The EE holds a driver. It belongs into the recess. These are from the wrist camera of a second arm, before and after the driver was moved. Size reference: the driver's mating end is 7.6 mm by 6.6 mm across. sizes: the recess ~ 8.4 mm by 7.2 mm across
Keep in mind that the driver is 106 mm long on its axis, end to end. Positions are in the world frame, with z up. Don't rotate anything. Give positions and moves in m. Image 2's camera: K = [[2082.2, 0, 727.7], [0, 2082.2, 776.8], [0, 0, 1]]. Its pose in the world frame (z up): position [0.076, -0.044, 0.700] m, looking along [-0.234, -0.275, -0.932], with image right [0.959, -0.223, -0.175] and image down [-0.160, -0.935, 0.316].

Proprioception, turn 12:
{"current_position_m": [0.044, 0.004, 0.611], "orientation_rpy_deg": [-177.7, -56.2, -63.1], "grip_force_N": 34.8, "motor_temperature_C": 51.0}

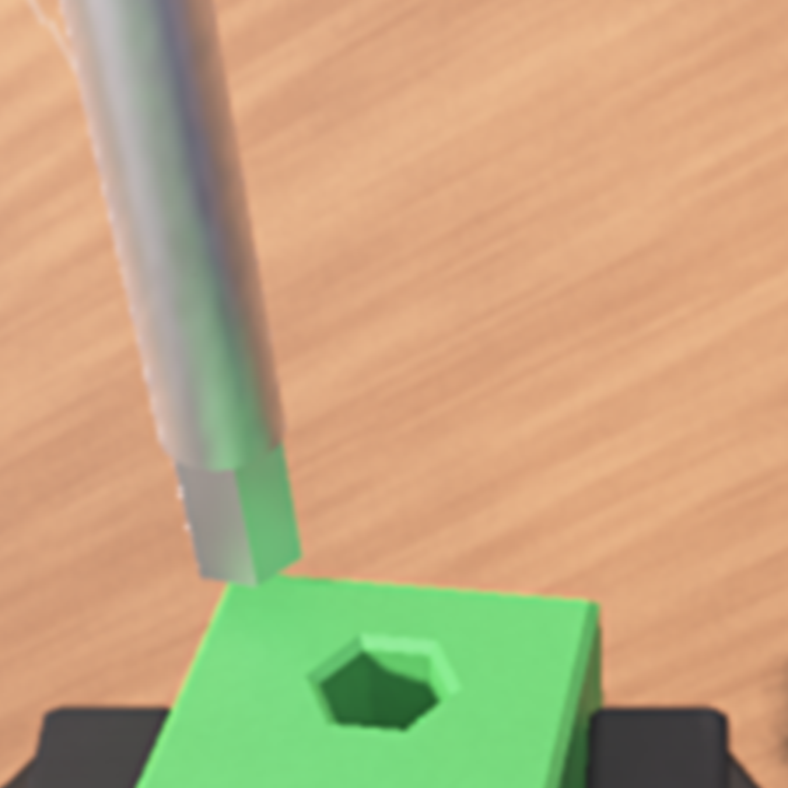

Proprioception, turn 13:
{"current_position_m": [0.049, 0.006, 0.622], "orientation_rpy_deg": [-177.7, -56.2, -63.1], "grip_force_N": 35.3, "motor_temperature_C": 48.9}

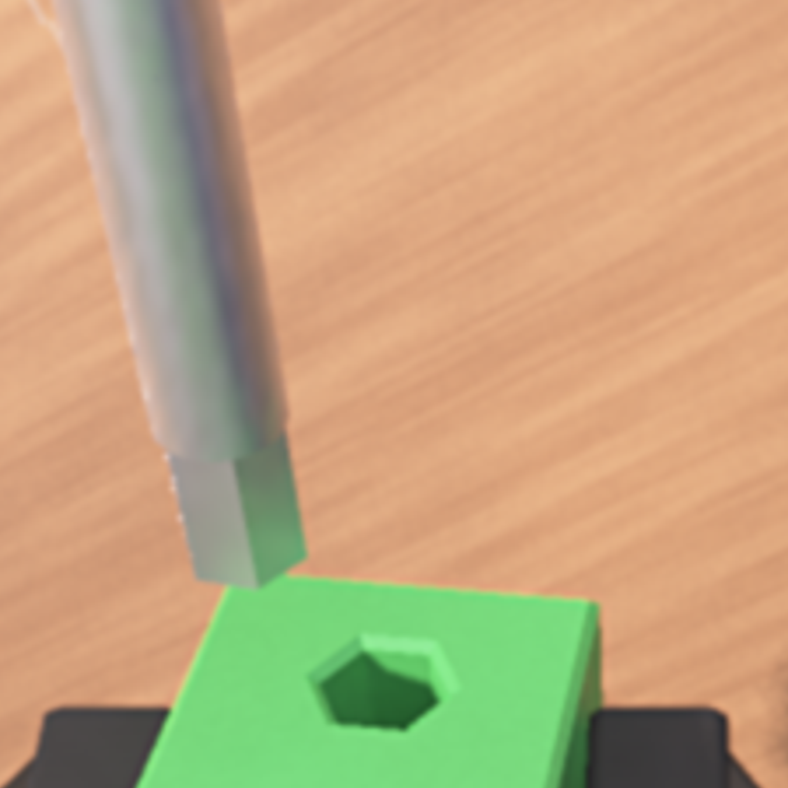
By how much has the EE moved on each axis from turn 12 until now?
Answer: [0.005, 0.002, 0.011]
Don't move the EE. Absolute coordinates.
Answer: [0.049, 0.006, 0.622]
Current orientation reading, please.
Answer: [-177.7, -56.2, -63.1]
